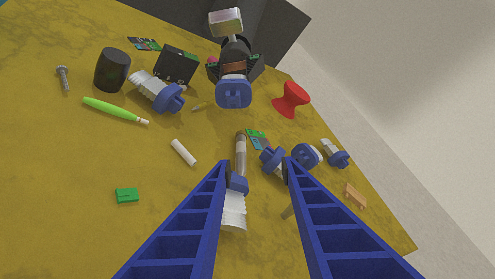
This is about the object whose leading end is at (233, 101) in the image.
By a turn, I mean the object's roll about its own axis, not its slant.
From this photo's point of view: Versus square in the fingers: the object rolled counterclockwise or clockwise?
Clockwise
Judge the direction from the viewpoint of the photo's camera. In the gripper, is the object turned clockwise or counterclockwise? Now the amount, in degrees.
9° clockwise
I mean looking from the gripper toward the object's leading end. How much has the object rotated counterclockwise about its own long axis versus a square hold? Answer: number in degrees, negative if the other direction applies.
9
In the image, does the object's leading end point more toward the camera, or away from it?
Toward
